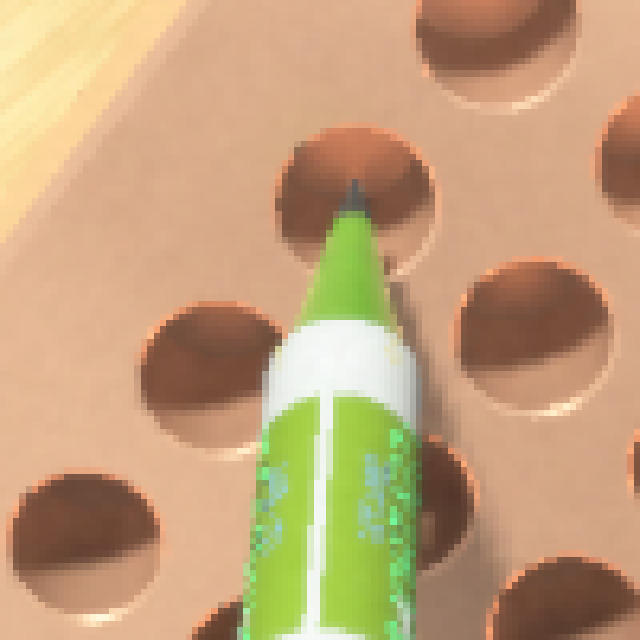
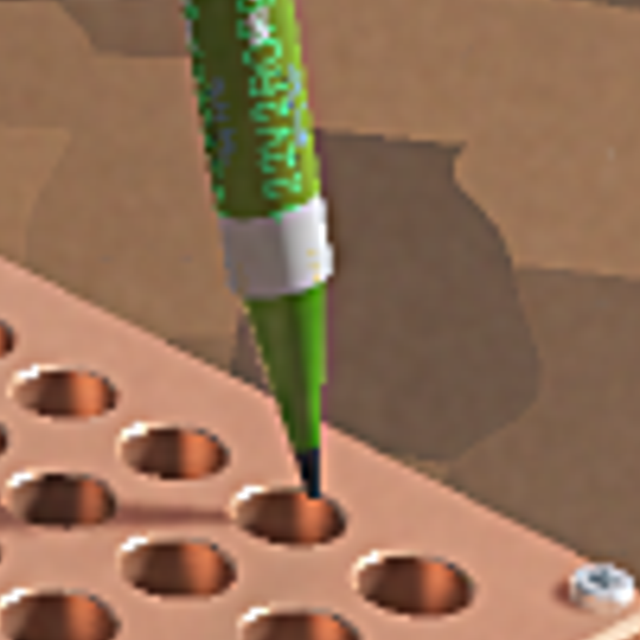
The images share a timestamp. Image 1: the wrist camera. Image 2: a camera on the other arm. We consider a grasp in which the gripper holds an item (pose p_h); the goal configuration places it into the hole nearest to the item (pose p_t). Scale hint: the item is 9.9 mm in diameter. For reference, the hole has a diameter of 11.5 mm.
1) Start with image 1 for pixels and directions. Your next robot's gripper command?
Swing the item's back end 6 degrees right and 16 degrees toward the camera, pivoting on its leading end. Shift the item 2 mm away from the camera. Then slide it straight in.
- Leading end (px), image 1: (355, 185)
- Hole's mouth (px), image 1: (356, 207)
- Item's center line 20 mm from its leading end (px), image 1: (345, 348)
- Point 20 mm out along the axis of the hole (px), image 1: (366, 291)
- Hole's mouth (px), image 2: (288, 515)
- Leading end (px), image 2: (313, 498)
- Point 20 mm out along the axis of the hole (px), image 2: (317, 337)
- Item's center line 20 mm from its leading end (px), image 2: (285, 314)
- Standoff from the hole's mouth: 2 mm
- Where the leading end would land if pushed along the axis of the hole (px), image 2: (310, 517)
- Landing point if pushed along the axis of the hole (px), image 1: (354, 177)
